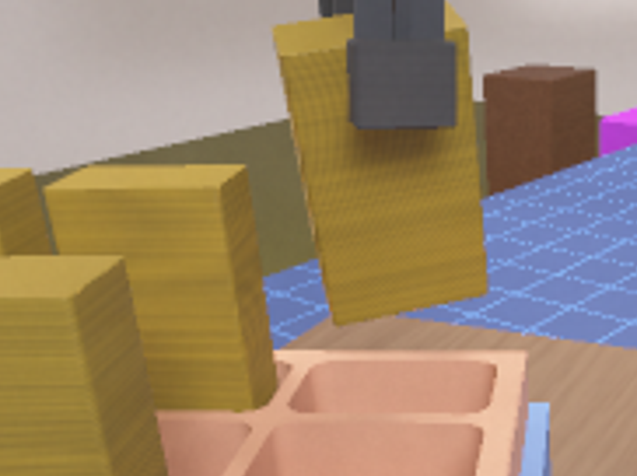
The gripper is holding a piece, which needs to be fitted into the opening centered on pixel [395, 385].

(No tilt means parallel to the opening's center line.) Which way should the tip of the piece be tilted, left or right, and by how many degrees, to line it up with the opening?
Left, 3 degrees

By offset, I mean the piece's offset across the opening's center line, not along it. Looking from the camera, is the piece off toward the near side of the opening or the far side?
Far side

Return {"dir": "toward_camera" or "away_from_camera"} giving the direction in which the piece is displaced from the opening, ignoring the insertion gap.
{"dir": "away_from_camera"}

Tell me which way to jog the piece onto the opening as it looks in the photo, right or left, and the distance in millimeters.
Left, 4 millimeters

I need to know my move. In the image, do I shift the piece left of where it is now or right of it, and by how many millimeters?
Left of it, 4 mm

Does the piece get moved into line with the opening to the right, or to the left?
left

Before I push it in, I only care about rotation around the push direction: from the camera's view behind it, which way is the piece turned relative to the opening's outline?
Counterclockwise

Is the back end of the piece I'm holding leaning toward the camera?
Yes.

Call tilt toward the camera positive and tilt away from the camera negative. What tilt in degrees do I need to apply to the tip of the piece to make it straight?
+12°
